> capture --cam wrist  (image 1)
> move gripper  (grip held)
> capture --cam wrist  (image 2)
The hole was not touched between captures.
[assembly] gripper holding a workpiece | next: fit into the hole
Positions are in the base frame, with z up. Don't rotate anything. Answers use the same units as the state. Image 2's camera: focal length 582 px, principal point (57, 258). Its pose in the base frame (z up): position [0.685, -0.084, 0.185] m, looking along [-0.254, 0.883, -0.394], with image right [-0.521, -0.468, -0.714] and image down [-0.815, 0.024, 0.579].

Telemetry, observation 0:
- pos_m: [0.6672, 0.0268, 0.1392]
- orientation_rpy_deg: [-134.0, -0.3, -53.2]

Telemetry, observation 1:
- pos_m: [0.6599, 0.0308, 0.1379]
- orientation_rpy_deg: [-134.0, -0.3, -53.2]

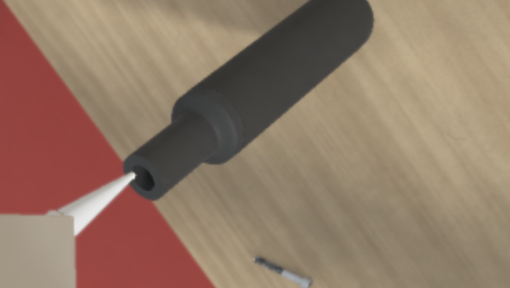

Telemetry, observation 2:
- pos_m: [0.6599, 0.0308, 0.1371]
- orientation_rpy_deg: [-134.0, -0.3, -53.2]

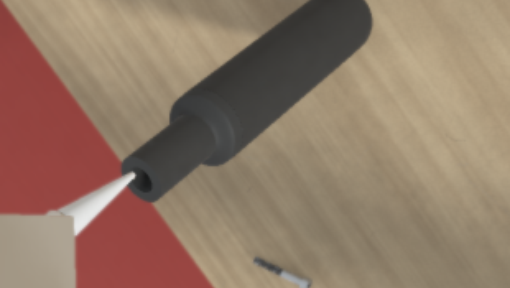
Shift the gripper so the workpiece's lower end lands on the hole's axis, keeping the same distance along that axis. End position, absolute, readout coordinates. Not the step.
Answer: [0.6546, 0.0424, 0.1371]
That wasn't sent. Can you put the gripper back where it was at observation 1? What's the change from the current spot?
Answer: [0.0000, 0.0000, 0.0008]
